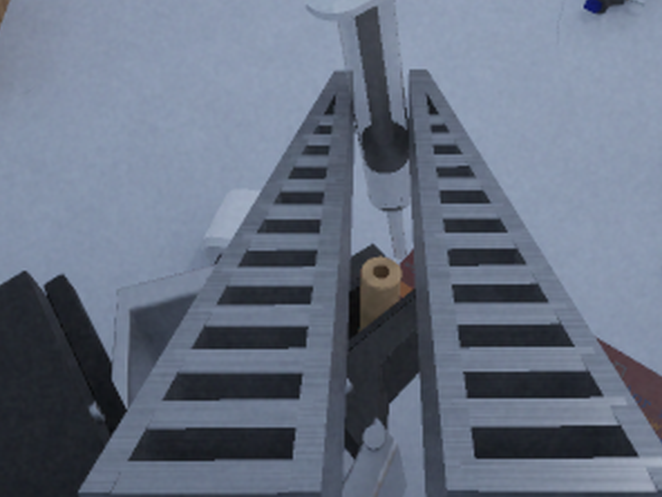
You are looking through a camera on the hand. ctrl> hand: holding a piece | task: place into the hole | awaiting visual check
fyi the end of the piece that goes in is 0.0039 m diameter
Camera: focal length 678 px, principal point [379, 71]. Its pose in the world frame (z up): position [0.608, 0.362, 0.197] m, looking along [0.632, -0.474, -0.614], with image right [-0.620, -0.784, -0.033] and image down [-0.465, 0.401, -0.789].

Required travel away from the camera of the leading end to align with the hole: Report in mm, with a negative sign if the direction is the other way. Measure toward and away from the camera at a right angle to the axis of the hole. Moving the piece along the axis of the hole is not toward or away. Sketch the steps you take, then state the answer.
Leading end at [400, 253], hole at [381, 271]
Gap along the axis ≈ 0.9 mm
Pushed straight in, it lands at [400, 256]
Its miss has a component of 16.8 px away from the camera
Scale that way ≈ 3.3 px/mm
Offset = 16.8 / 3.3 = 5.1 mm
Final answer: -5.1

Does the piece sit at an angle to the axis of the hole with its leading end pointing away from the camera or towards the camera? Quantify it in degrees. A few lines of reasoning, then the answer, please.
Leading end at [400, 253]
50 mm back along its center line: [379, 106]
If it were straight, that would be at [413, 89]
The difference has a component of 16.2 px towards the camera
At about 3.0 px/mm, that's 16.2 / 3.0 = 5.4 mm
Its rear end leans asin(5.4 / 50) = 6° that way, so its leading end points away from the camera
Final answer: away, 6 degrees

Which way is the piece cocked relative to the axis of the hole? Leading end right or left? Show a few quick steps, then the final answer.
Leading end at [400, 253]
50 mm back along its center line: [379, 106]
If it were straight, that would be at [413, 89]
The difference has a component of 32.5 px left
At about 4.99 px/mm, that's 32.5 / 4.99 = 6.5 mm
Its rear end leans asin(6.5 / 50) = 7° that way, so its leading end points right
Final answer: right

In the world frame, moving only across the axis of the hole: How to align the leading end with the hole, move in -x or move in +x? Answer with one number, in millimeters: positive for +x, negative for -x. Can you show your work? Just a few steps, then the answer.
Move right ≈ -4.4 mm, along [-0.67, -0.74, -0.06]
Move away from the camera ≈ -5.1 mm, along [0.74, -0.67, -0.06]
x: -4.4 × -0.67 + -5.1 × 0.74 = -0.8 mm
Final answer: -0.8

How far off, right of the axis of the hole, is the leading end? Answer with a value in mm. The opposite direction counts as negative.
4.4

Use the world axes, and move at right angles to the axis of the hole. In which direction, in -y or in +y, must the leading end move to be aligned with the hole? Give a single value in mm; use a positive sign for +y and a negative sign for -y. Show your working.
Move right ≈ -4.4 mm, along [-0.67, -0.74, -0.06]
Move away from the camera ≈ -5.1 mm, along [0.74, -0.67, -0.06]
y: -4.4 × -0.74 + -5.1 × -0.67 = 6.7 mm
Final answer: 6.7

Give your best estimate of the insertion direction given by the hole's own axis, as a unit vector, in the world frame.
[0.00, 0.09, -1.00]

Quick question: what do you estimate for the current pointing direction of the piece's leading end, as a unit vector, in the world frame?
[-0.01, -0.08, -1.00]
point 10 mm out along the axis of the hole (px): [382, 243]
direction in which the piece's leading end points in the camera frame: [0.10, 0.76, 0.65]
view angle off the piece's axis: 35 degrees
